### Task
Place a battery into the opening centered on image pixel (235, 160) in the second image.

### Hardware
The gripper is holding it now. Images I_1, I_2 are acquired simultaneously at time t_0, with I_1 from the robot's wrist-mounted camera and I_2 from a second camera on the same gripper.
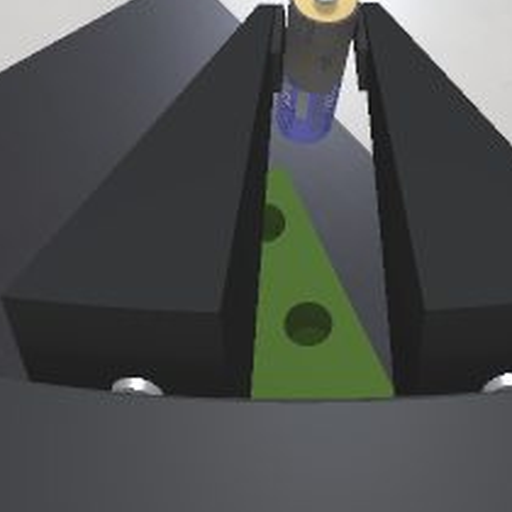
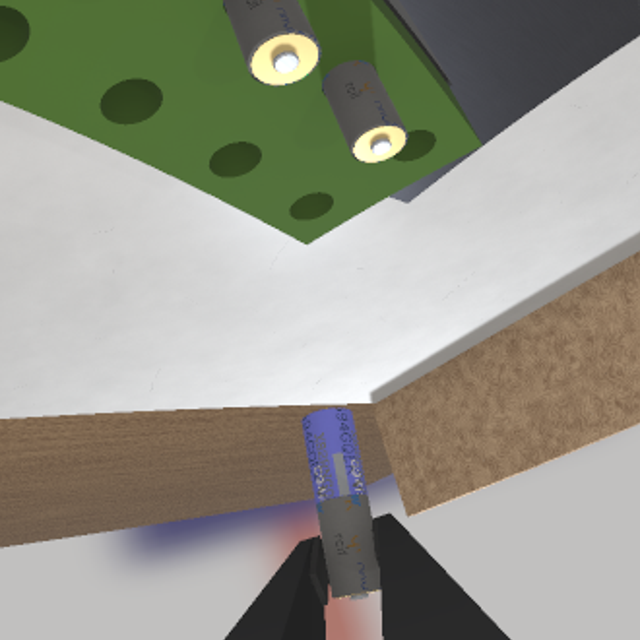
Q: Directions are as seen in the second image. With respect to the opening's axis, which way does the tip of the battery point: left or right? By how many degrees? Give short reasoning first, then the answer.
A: Tip at [326, 415]
50 mm back along its center line: [359, 594]
If it were straight, that would be at [379, 589]
The difference has a component of 21.3 px left
At about 3.76 px/mm, that's 21.3 / 3.76 = 5.7 mm
Its back end leans asin(5.7 / 50) = 7° that way, so its tip points right
Answer: right, 7°

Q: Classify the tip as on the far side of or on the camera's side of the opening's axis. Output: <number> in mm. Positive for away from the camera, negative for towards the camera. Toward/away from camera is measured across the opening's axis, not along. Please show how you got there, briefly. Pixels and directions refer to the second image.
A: The second image: tip at [326, 415], opening at [235, 160]
The first image: tip at [304, 120], opening at [308, 324]
Let g be the gap along the axis, d the offset away from the second image's camera, and s the offset to the right in the second image
s ≈ 3.3 mm
In the second image it looks 73.4 mm out along the axis: 0.76 g + 0.65 d - 0.01 s = 73.4
In the first image it looks 51.1 mm out along the axis: 0.3 g + 0.94 d + 0.16 s = 51.1
Solving: g = 69.6 mm, d = 31.6 mm
Answer: 31.6

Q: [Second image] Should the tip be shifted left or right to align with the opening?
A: left

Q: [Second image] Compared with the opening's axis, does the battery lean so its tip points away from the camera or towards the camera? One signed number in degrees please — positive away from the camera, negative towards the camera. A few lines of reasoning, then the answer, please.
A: If it were straight, the battery would be seen about 75° from end-on
It's seen about 73° from end-on
Its back end leans 75 - 73 = 2° towards the camera, so its tip points away from the camera
Answer: 2
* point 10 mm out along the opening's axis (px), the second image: [243, 186]
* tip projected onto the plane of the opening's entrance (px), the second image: [264, 216]
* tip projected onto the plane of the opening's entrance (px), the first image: [308, 233]

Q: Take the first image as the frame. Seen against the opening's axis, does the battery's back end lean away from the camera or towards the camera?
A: towards
